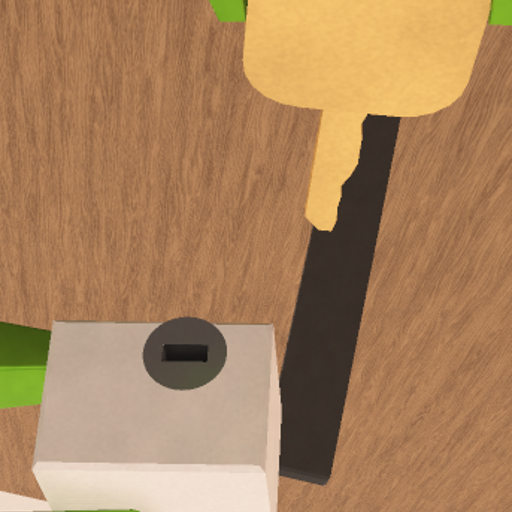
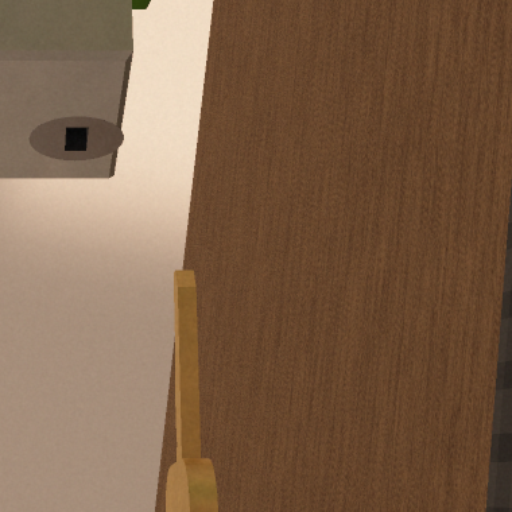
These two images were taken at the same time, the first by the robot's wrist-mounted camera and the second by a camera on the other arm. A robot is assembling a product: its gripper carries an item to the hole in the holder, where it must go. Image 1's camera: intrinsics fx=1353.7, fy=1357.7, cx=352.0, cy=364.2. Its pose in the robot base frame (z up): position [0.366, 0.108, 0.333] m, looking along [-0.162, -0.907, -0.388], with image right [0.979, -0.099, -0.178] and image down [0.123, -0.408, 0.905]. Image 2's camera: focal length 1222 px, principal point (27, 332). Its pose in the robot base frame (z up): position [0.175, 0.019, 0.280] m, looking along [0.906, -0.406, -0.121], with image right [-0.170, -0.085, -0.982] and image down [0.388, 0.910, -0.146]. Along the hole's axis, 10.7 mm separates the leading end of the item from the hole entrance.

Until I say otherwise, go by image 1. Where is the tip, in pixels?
(325, 223)

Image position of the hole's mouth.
(185, 353)

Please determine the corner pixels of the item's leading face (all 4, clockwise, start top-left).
(318, 215), (332, 216), (331, 231), (318, 229)

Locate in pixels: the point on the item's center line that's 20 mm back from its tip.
(341, 137)

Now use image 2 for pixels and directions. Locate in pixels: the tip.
(183, 271)

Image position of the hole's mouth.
(76, 139)

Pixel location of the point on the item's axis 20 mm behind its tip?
(187, 409)

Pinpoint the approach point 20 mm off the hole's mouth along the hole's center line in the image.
(78, 282)

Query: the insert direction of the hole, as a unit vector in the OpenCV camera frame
[0.00, -0.95, 0.31]

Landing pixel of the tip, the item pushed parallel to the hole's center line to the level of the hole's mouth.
(180, 203)

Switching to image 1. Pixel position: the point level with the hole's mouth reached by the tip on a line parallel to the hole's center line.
(326, 263)

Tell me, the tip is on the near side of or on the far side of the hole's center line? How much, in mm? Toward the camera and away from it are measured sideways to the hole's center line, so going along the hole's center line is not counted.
12.9 mm to the far side

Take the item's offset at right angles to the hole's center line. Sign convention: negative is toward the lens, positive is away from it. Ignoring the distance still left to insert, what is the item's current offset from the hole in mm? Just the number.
12.9

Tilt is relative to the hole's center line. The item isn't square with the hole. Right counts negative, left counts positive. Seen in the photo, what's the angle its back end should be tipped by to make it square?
7°

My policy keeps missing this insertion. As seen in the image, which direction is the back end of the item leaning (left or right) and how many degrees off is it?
Right, 7 degrees

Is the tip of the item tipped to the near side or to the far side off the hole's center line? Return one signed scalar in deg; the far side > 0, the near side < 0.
1

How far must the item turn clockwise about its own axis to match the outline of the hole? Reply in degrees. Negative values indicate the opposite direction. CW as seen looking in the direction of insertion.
0

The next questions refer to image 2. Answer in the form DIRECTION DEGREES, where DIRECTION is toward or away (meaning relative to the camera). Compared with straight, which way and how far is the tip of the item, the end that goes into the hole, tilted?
toward 7
